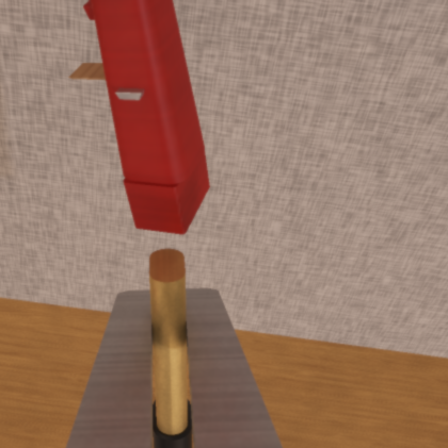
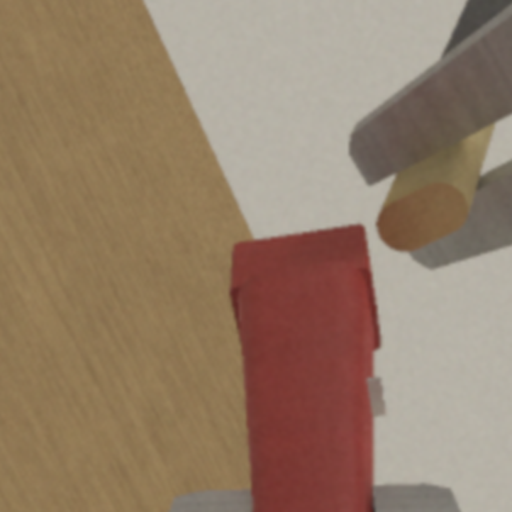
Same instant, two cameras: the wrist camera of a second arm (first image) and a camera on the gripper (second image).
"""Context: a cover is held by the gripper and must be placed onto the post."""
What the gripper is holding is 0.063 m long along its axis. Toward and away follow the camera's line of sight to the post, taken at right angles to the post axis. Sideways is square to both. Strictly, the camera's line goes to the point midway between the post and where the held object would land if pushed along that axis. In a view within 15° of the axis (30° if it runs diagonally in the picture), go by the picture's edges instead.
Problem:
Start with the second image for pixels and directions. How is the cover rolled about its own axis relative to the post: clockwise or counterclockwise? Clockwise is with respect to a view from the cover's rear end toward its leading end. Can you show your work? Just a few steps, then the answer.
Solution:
Across its leading end, its midline runs from (240, 282) to (370, 262)
Matched to the post, that would run from (250, 304) to (361, 239)
So it's rolled about 23° clockwise
Answer: Clockwise
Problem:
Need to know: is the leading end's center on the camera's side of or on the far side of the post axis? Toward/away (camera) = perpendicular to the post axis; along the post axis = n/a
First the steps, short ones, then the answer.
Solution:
The second image: leading end at (305, 272), post at (421, 218)
The first image: leading end at (173, 207), post at (167, 264)
Let g be the gap along the axis, d the offset away from the second image's camera, and s the offset to the right in the second image
s ≈ -11.0 mm
In the second image it looks 11.9 mm out along the axis: 0.43 g + 0.9 d + 0.07 s = 11.9
In the first image it looks 12.8 mm out along the axis: 0.85 g + 0.43 d - 0.32 s = 12.8
Solving: g = 5.0 mm, d = 11.7 mm
Answer: Far side
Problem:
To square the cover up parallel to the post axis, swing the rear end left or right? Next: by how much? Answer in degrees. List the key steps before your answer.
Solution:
Leading end at (305, 272)
30 mm back along its center line: (309, 396)
If it were straight, that would be at (245, 389)
The difference has a component of 61.4 px right
At about 8.86 px/mm, that's 61.4 / 8.86 = 6.9 mm
Its rear end leans asin(6.9 / 30) = 13° that way, so its leading end points left
Answer: 13° left
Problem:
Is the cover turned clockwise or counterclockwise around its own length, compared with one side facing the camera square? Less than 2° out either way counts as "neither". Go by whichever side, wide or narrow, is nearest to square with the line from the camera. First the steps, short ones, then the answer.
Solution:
Across its leading end, its midline runs from (240, 282) to (370, 262)
Square to the camera, that would run from (238, 274) to (371, 269)
So it's rolled about 8° counterclockwise
Answer: Counterclockwise
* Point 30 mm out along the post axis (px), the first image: (162, 121)
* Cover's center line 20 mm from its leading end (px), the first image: (158, 128)
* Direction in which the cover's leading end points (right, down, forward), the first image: [0.16, 0.72, 0.67]
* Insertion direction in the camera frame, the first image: [0.02, 0.85, 0.52]
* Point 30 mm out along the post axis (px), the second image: (380, 328)
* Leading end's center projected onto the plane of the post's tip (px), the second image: (313, 255)
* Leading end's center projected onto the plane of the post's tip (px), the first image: (174, 227)
